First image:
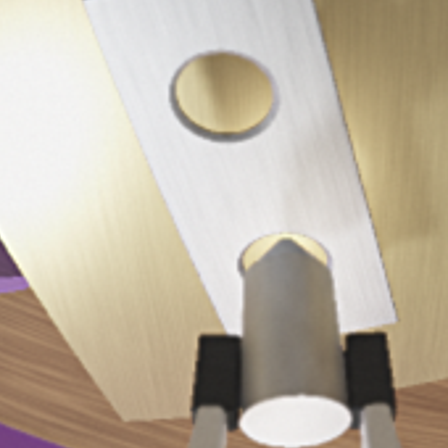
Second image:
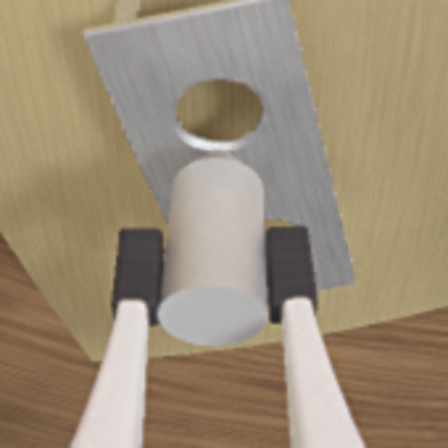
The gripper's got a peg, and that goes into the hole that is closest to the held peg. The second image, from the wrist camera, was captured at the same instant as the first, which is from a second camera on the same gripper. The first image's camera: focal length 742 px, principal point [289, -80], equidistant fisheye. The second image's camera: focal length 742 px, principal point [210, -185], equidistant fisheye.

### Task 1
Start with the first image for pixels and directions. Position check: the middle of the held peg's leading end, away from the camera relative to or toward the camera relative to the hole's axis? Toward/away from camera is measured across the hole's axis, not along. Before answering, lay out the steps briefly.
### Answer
The first image: tip at [286, 243], hole at [285, 266]
The second image: tip at [218, 156], hole at [219, 115]
Let g be the gap along the axis, d the offset away from the first image's camera, and s the offset to the right in the first image
s ≈ 0.2 mm
In the first image it looks -4.7 mm out along the axis: 0.71 g + 0.7 d = -4.7
In the second image it looks 8.4 mm out along the axis: 0.67 g - 0.74 d - 0.02 s = 8.4
Solving: g = 2.4 mm, d = -9.2 mm
Final answer: toward
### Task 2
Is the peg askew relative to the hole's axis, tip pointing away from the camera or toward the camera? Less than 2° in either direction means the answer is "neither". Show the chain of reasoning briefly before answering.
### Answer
Tip at [286, 243]
30 mm back along its center line: [292, 367]
If it were straight, that would be at [286, 361]
The difference has a component of 6.5 px away from the camera
At about 3.4 px/mm, that's 6.5 / 3.4 = 1.9 mm
Its tail end leans asin(1.9 / 30) = 4° that way, so its tip points toward the camera
Final answer: toward
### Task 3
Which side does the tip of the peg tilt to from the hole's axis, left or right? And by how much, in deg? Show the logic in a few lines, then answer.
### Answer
Tip at [286, 243]
30 mm back along its center line: [292, 367]
If it were straight, that would be at [286, 361]
The difference has a component of 6.5 px right
At about 5.98 px/mm, that's 6.5 / 5.98 = 1.1 mm
Its tail end leans asin(1.1 / 30) = 2° that way, so its tip points left
Final answer: left, 2°
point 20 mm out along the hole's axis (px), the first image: [285, 339]
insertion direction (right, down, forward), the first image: [-0.01, -0.32, 0.95]
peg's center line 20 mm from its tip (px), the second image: [216, 226]
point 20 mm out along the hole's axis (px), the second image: [221, 188]
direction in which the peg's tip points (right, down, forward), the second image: [0.03, -0.26, 0.97]
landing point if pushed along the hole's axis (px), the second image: [218, 148]
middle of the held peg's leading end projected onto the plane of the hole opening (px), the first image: [286, 235]
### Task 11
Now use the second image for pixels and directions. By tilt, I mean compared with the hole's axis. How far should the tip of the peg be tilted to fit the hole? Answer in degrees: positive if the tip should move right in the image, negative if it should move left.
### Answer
-2°
